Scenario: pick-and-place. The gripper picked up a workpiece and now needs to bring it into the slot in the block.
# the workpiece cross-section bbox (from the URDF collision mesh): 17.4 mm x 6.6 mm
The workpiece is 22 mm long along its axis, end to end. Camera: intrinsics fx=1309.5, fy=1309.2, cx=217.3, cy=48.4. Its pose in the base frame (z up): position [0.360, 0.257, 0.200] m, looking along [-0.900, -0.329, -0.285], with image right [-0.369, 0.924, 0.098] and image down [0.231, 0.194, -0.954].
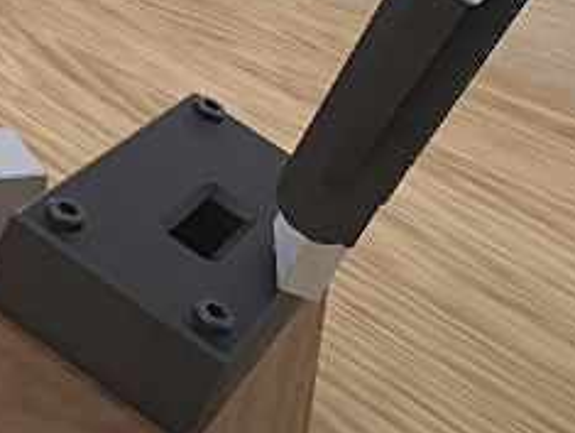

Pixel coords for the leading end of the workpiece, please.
(294,261)

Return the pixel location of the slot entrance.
(211,219)

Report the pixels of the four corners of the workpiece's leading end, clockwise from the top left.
(273,221), (310,235), (318,303), (277,289)

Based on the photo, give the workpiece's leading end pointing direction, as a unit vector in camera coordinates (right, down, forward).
[-0.39, 0.82, 0.42]

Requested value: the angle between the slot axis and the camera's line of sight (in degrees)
60.7 degrees

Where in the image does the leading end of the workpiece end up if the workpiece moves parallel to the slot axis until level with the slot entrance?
(289,270)

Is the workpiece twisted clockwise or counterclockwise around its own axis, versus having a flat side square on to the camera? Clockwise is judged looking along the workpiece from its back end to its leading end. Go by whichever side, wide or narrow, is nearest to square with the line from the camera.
counterclockwise

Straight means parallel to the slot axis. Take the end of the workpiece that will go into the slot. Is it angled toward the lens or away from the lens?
Away from the lens

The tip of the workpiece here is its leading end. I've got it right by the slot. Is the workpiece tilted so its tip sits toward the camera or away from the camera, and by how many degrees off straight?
Tip away from the camera, 2.3°

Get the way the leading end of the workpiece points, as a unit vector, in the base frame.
[-0.04, -0.34, -0.94]

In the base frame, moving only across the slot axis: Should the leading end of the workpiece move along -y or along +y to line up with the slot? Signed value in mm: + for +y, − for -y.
-13.3

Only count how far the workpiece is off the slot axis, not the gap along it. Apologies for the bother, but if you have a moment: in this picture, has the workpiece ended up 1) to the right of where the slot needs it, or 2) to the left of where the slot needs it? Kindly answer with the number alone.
1

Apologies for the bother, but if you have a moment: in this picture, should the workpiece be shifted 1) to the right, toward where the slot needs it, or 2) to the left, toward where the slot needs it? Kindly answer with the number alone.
2

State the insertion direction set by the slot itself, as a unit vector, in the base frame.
[0.00, -0.37, -0.93]

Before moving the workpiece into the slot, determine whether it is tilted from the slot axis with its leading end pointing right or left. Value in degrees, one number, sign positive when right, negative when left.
1.8

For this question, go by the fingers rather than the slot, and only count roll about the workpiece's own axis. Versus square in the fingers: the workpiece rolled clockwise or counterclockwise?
counterclockwise

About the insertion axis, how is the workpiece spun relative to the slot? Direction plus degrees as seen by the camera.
CCW 24.8°

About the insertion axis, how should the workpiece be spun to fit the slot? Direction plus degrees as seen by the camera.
CW 24.8°

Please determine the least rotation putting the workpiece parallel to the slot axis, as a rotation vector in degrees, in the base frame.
[-2, -2, 1]
